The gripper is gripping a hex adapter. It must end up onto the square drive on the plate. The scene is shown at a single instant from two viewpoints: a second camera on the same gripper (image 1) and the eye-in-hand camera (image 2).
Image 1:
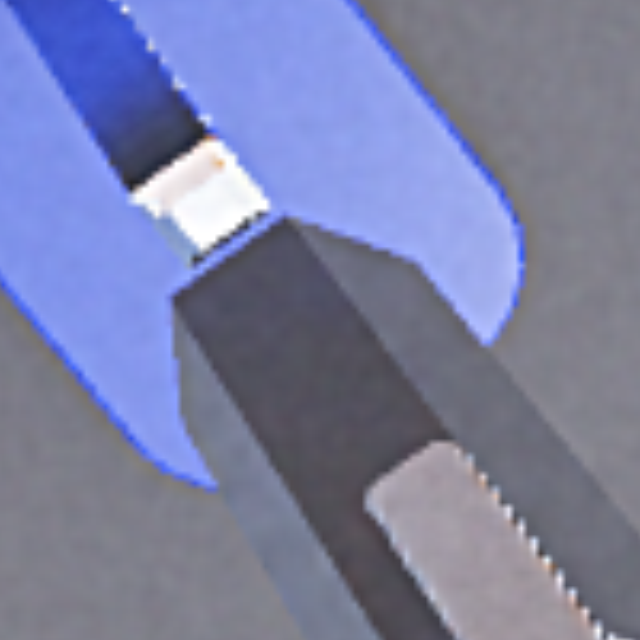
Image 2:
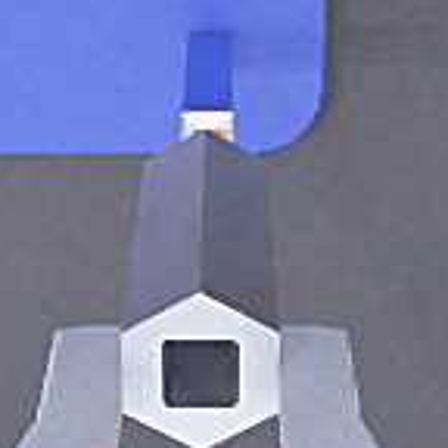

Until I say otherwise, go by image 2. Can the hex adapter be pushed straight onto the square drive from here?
Yes. It's lined up and straight, so push it straight on.
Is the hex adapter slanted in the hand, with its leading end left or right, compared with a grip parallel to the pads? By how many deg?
0 degrees
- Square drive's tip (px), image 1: (207, 213)
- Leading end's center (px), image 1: (296, 341)
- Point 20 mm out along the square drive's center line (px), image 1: (309, 361)
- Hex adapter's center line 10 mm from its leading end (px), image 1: (354, 426)
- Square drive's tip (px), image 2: (207, 141)
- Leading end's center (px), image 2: (205, 193)
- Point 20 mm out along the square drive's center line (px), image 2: (205, 200)
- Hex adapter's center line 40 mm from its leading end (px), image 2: (201, 355)
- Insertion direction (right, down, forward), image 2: [-0.01, -0.45, 0.89]
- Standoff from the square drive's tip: 18 mm
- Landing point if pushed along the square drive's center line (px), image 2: (207, 141)
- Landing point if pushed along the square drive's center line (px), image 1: (207, 213)
